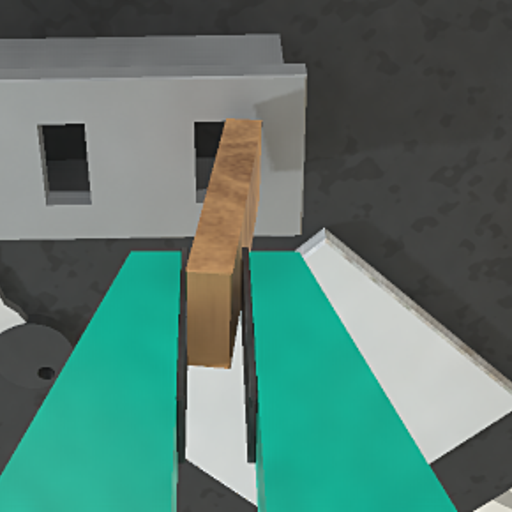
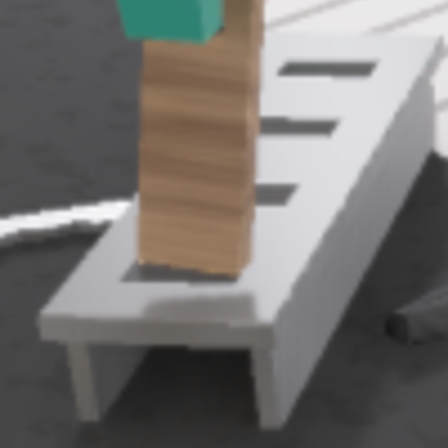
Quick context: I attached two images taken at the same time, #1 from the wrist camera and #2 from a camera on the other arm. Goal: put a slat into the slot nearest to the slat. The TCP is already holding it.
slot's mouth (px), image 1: [218, 162]
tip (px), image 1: [243, 158]
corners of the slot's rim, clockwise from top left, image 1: [193, 121], [241, 121], [241, 202], [196, 202]
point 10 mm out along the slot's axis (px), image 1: [219, 195]
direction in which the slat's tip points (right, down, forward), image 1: [0.13, -0.39, 0.91]
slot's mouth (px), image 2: [185, 270]
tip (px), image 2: [194, 262]
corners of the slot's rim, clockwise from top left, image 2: [137, 256], [251, 259], [234, 284], [118, 281]
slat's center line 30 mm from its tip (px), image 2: [202, 64]
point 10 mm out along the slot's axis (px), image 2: [176, 209]
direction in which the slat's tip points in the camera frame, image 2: [-0.13, 0.93, 0.36]
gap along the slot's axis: 4 mm
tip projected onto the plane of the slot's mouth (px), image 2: [197, 284]
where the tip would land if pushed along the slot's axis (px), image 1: [242, 147]
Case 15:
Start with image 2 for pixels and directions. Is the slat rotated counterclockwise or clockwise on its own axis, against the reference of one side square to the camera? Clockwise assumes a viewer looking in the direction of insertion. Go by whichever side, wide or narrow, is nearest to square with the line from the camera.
clockwise
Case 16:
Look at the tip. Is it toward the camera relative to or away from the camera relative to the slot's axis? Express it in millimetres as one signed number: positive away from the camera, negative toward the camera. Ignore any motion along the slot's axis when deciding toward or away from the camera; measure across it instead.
-5
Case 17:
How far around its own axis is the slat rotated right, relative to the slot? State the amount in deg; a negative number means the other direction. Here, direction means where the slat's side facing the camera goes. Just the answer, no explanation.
-1
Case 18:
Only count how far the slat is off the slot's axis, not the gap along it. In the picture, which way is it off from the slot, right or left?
right
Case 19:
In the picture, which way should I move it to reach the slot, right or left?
left
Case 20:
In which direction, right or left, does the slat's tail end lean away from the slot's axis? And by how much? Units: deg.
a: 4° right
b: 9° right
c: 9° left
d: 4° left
b
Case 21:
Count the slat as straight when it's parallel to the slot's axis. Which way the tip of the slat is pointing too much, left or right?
It points too much to the left.
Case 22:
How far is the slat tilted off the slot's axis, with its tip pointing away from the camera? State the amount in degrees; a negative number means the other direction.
-4
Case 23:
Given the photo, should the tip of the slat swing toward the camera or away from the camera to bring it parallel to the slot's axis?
away
